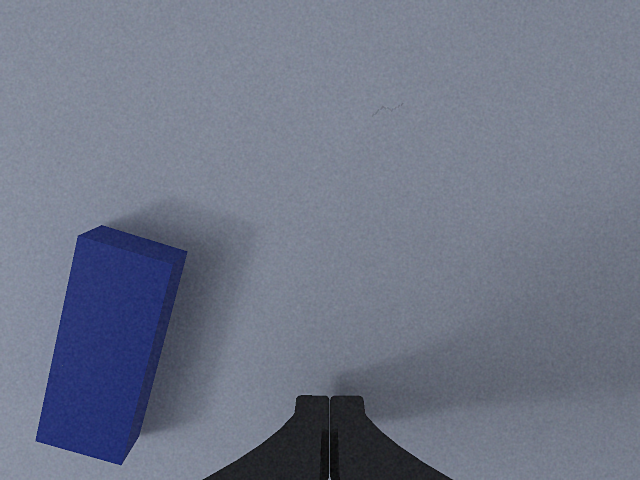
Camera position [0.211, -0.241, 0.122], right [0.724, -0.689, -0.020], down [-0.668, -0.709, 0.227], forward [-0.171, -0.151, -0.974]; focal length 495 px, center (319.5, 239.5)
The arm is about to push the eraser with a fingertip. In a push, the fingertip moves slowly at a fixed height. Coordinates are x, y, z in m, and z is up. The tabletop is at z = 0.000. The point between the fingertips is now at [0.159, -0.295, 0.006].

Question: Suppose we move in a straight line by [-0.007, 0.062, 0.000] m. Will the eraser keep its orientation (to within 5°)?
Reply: No
